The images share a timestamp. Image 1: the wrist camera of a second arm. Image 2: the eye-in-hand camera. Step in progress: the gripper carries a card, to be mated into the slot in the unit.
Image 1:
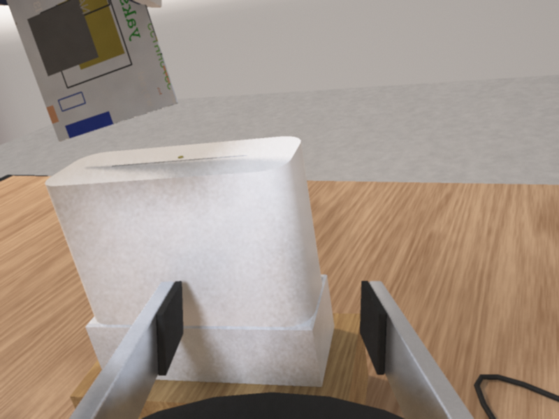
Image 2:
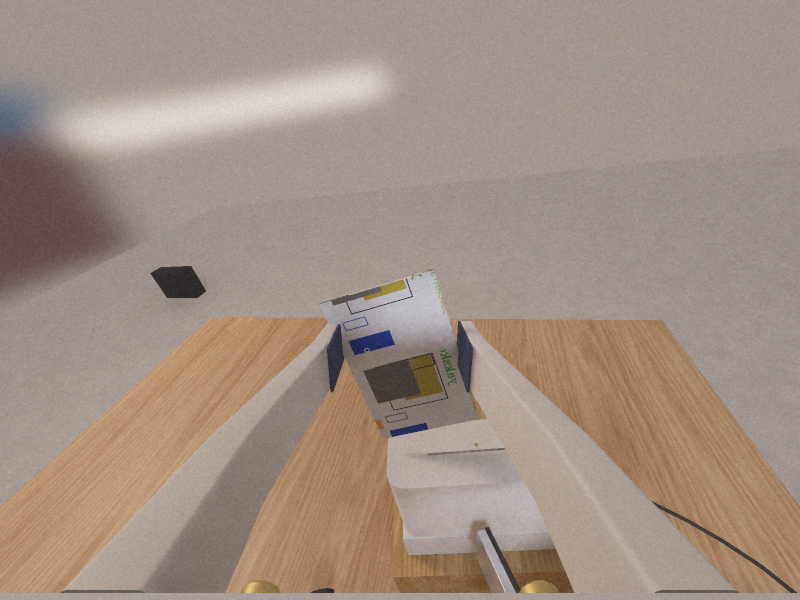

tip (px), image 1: (116, 123)
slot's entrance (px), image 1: (177, 160)
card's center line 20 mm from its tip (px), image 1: (97, 70)
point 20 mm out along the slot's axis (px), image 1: (163, 107)
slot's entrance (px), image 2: (477, 450)
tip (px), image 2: (430, 428)
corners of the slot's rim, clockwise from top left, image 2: (429, 453), (526, 446), (527, 448), (429, 455)
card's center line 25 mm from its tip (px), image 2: (416, 393)
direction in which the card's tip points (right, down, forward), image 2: [0.32, 0.88, 0.36]
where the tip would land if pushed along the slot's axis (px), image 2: (432, 444)
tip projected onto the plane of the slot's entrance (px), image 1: (126, 160)
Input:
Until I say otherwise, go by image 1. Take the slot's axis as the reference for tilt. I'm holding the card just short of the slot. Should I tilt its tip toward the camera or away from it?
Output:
Away from the camera.
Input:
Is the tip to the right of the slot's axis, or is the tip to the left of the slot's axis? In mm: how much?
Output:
17.8 mm left
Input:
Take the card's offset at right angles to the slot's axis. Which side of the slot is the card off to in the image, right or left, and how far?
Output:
Left, 17.8 mm
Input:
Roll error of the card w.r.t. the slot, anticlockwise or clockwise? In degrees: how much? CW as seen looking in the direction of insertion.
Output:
0.0°
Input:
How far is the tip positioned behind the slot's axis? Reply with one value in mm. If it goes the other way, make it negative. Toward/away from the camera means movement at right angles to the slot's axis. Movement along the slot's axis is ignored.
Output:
16.9
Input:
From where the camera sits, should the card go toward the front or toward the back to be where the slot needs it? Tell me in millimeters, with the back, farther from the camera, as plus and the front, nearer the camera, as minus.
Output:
-16.9 mm
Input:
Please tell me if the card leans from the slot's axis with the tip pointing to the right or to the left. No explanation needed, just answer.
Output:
right
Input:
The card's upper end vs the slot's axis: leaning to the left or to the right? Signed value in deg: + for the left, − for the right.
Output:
3.3
